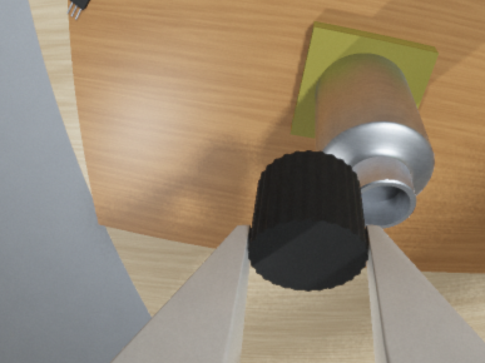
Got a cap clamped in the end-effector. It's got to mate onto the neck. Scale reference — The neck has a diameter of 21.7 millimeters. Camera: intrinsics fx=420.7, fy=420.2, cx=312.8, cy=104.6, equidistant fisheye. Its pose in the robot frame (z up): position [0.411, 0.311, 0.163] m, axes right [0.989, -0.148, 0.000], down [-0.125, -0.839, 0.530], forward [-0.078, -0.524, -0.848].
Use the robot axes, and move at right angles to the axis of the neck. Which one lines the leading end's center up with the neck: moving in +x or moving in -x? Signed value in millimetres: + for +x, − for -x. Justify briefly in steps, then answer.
Move right ≈ 20.6 mm, along [1.00, -0.03, 0.00]
Move away from the camera ≈ 15.9 mm, along [-0.03, -1.00, 0.00]
x: 20.6 × 1.0 + 15.9 × -0.03 = 20.1 mm
Answer: 20.1

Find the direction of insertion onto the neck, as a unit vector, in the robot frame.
[0.00, 0.00, -1.00]

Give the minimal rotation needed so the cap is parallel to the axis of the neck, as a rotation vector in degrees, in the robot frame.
[0, 0, 0]

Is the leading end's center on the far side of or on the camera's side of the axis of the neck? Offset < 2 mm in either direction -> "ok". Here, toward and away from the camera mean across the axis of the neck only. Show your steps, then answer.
Leading end at [308, 190], neck at [382, 206]
Gap along the axis ≈ 6.3 mm
Pushed straight on, it lands at [309, 174]
Its miss has a component of 38.5 px towards the camera
Scale that way ≈ 2.43 px/mm
Offset = 38.5 / 2.43 = 15.8 mm
Answer: Camera's side

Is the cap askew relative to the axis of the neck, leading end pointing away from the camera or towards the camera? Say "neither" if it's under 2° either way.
neither

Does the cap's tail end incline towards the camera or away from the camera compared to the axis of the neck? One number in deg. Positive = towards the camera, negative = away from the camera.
0

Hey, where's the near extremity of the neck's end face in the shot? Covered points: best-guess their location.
[381, 182]

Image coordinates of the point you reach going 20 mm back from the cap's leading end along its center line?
[308, 247]

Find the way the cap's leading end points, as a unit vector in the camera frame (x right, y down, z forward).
[0.00, -0.53, 0.85]

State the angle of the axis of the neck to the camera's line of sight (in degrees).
47°
